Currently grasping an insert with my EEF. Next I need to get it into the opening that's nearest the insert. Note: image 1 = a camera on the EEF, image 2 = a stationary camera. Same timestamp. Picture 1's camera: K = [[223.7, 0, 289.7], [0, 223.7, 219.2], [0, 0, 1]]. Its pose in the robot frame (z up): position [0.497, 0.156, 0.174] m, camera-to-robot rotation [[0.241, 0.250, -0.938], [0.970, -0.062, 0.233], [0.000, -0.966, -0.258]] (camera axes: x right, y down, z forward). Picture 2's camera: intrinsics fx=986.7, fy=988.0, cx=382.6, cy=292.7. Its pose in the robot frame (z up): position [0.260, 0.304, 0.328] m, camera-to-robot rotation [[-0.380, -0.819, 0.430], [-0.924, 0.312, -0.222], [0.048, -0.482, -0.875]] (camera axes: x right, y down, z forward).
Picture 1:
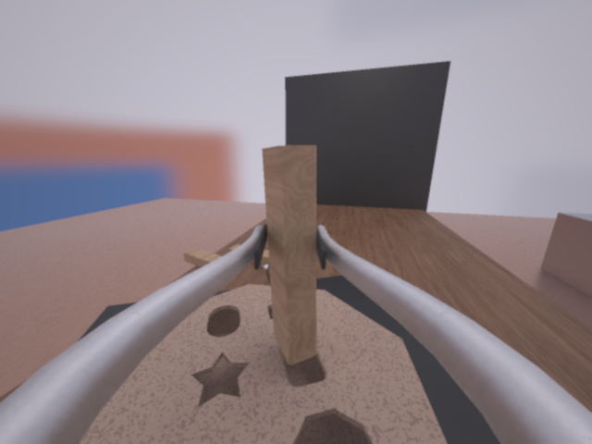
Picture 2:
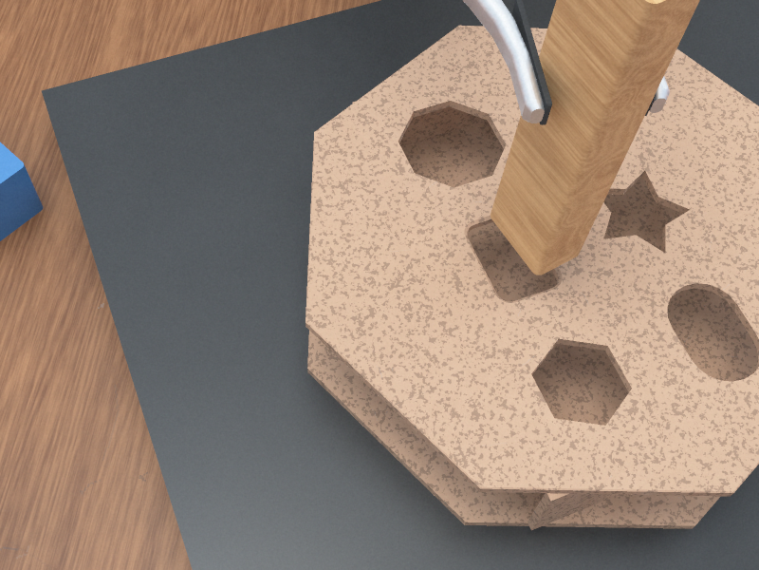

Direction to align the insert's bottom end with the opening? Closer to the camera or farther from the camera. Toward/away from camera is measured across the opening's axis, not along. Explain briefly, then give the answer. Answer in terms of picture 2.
Picture 2: bottom at (534, 233), opening at (512, 254)
Picture 1: bottom at (294, 342), opening at (301, 359)
Let g be the gap along the axis, d the offset away from picture 2's camera, and s the offset to the right in picture 2
s ≈ 4.4 mm
In picture 2 it looks 8.2 mm out along the axis: 0.54 g + 0.84 d - 0.01 s = 8.2
In picture 1 it looks 8.3 mm out along the axis: 0.68 g - 0.67 d + 0.29 s = 8.3
Solving: g = 12.2 mm, d = 1.9 mm
Answer: closer
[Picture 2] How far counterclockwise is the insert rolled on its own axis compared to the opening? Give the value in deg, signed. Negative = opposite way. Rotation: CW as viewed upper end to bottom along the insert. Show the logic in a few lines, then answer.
Across its bottom, its midline runs from (509, 202) to (559, 265)
Matched to the opening, that would run from (515, 200) to (553, 268)
So it's rolled about 9° counterclockwise
Answer: 9
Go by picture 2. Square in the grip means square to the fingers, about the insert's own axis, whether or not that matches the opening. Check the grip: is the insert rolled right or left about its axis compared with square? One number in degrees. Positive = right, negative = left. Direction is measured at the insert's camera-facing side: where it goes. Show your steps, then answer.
Across its bottom, its midline runs from (509, 202) to (559, 265)
Square in the fingers, that would run from (525, 198) to (543, 270)
So it's rolled about 23° right
Answer: 23
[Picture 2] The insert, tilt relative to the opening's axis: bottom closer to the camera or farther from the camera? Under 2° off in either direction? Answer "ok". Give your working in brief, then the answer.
Bottom at (534, 233)
50 mm back along its center line: (573, 132)
If it were straight, that would be at (568, 134)
The difference has a component of 3.4 px farther from the camera
At about 2.9 px/mm, that's 3.4 / 2.9 = 1.2 mm
Its upper end leans asin(1.2 / 50) = 1° that way, so its bottom points closer to the camera
Answer: ok
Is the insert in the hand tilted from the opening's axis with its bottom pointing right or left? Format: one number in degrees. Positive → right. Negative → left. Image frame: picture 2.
-1
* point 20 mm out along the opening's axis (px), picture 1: (302, 331)
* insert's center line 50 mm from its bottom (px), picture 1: (291, 266)
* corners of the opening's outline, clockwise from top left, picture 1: (279, 343), (310, 337), (328, 378), (290, 387)
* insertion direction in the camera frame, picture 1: [0.00, 0.97, 0.26]
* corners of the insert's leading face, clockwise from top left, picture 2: (487, 213), (532, 191), (582, 254), (536, 277)
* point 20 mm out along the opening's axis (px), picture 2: (523, 220)
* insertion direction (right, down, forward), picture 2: [-0.05, 0.48, 0.87]
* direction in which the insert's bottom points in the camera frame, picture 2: [-0.08, 0.49, 0.87]
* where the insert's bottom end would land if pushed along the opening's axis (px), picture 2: (527, 253)
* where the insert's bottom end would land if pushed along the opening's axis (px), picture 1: (293, 358)
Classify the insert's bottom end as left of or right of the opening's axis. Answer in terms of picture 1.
left
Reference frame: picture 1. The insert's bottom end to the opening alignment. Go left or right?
right
